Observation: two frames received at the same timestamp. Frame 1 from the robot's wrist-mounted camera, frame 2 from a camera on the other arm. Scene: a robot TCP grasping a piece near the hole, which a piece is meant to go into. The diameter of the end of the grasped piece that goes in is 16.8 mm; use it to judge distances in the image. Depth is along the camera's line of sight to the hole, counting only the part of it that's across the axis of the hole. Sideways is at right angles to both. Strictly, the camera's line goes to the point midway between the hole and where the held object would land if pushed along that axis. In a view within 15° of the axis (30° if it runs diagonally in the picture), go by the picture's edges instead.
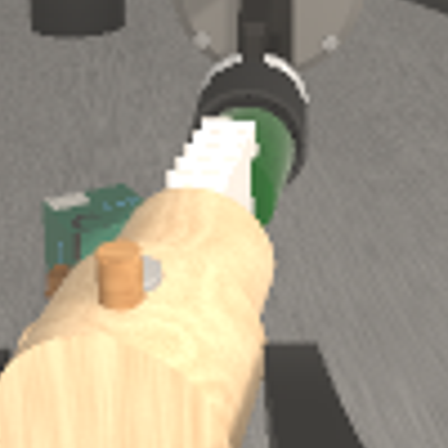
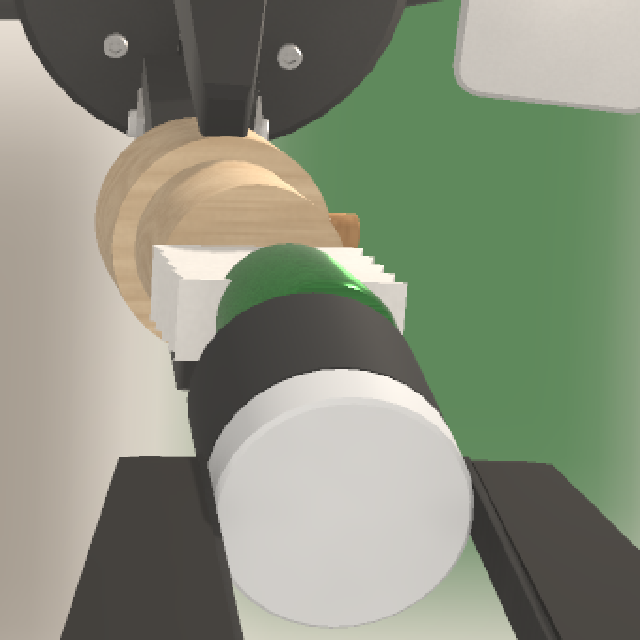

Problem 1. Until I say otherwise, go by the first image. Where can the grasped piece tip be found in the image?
(250, 146)
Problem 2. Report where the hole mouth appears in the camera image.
(248, 145)
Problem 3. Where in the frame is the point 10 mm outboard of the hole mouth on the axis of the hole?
(245, 166)
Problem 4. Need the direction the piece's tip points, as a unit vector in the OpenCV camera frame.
[0.23, -0.35, 0.91]
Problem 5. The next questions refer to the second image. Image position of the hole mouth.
(304, 400)
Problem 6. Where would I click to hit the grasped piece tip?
(324, 359)
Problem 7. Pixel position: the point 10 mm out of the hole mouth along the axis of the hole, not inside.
(290, 358)
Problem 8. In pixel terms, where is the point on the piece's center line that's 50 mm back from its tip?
(235, 261)
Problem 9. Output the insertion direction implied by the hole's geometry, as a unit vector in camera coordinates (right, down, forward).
[0.01, 0.40, -0.91]
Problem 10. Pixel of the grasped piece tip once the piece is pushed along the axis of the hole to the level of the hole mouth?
(336, 393)
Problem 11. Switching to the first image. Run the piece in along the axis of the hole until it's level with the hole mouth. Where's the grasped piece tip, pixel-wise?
(252, 130)
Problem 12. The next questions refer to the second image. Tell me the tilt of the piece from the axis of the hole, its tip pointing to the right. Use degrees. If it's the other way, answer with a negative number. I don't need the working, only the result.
+7
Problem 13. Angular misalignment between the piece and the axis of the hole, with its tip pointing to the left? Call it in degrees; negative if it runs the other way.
-7
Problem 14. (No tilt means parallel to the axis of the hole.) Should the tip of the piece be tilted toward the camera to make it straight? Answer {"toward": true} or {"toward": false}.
{"toward": false}
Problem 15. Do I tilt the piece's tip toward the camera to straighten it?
No.
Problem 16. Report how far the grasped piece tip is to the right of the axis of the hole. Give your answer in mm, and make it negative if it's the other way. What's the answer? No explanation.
+3.3
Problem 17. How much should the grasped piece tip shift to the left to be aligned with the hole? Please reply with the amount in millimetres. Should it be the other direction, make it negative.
+3.3
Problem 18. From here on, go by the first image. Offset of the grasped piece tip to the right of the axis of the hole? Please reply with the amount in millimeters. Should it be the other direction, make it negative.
+0.5
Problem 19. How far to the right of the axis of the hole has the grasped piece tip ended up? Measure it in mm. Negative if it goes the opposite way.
+0.5
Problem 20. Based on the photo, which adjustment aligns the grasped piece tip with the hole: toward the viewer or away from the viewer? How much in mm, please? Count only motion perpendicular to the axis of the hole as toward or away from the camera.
away, 3.2 mm
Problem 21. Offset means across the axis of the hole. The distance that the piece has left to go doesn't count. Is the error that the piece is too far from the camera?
No
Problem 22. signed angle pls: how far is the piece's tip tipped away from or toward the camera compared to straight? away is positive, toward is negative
-5°
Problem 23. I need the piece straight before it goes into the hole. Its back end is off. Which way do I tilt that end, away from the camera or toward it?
Toward the camera.
